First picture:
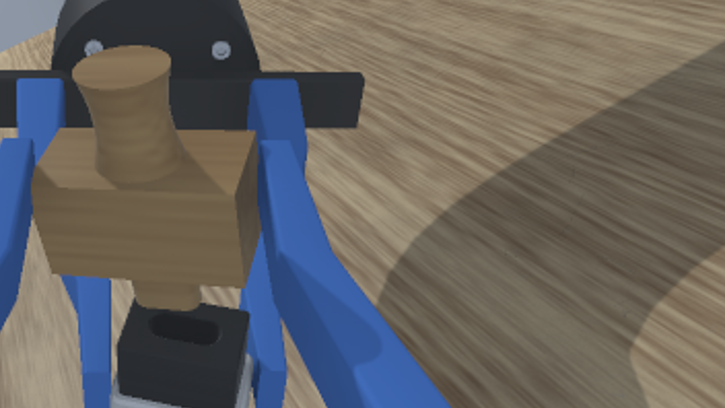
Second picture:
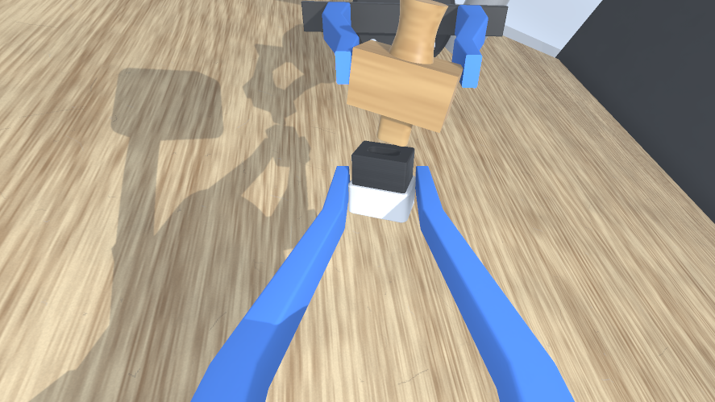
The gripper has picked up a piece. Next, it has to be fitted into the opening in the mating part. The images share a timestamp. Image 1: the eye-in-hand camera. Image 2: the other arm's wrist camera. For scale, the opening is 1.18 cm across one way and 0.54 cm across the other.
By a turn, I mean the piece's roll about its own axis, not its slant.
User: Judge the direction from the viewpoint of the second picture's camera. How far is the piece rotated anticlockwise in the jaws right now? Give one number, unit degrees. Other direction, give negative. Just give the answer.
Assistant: -16

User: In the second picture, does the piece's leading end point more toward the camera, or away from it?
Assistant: Away

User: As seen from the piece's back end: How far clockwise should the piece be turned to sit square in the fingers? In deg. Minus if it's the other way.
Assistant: -16

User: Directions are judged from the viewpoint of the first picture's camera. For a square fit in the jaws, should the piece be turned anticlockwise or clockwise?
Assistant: Anticlockwise

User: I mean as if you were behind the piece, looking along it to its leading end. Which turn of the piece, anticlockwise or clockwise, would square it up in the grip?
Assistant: Anticlockwise
